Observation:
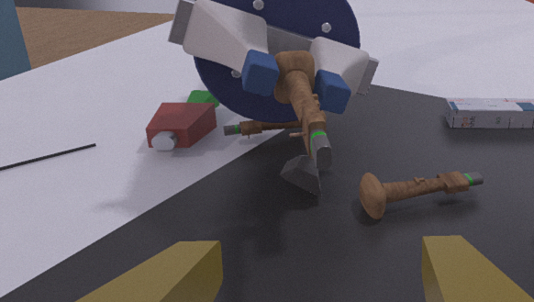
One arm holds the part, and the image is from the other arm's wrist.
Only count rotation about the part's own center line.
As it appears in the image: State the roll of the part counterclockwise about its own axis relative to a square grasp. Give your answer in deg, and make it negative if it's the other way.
20

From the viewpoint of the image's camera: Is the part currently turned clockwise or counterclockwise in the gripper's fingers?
counterclockwise

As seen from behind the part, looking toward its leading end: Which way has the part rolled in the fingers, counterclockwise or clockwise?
clockwise

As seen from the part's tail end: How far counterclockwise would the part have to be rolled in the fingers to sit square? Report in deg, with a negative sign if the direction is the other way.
20
